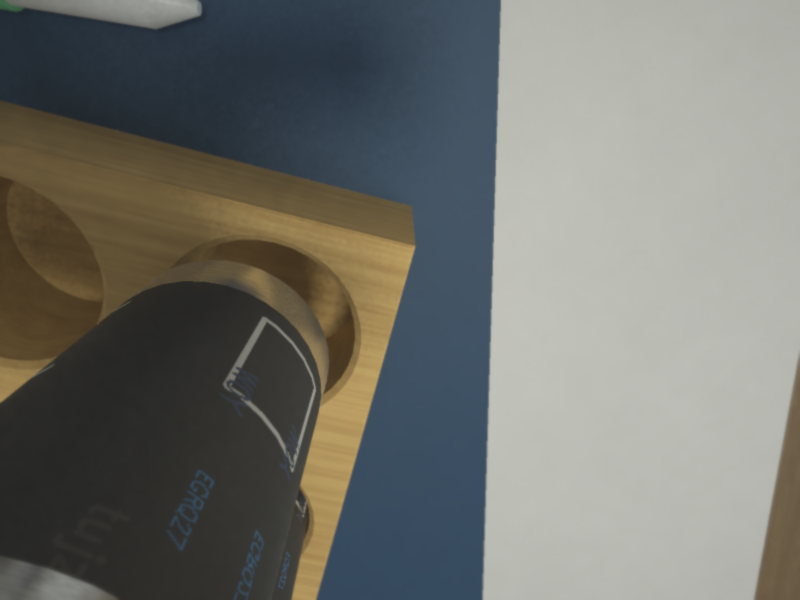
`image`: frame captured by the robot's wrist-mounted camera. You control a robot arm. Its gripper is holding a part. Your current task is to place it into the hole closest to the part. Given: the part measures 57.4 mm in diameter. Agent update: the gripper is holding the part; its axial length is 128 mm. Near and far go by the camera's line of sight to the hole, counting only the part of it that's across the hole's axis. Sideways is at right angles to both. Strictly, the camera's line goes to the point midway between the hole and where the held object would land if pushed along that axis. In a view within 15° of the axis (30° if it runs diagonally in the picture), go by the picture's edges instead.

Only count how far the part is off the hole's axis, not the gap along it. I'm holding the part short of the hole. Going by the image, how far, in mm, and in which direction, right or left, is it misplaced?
4.4 mm, left
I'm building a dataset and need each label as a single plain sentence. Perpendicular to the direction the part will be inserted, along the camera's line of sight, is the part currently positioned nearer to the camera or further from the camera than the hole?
It is positioned further from the camera.
